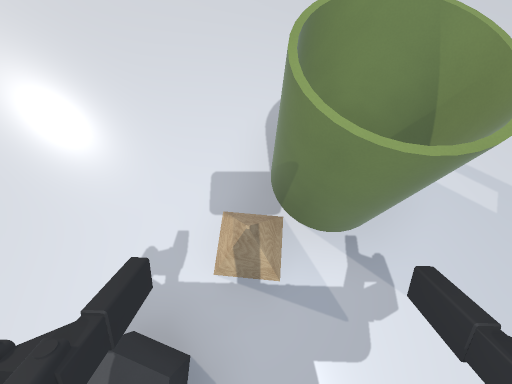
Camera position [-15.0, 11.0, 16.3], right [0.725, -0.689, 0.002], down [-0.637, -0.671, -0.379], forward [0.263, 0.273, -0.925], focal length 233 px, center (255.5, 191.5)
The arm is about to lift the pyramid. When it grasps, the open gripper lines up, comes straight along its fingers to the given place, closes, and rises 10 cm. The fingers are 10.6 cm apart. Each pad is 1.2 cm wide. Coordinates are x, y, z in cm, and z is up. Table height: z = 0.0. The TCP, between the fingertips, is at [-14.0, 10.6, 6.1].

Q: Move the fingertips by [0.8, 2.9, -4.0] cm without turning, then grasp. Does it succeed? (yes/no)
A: yes

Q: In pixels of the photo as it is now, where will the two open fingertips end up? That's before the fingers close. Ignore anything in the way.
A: [162, 230] and [335, 235]

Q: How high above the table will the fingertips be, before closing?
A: 2.1 cm
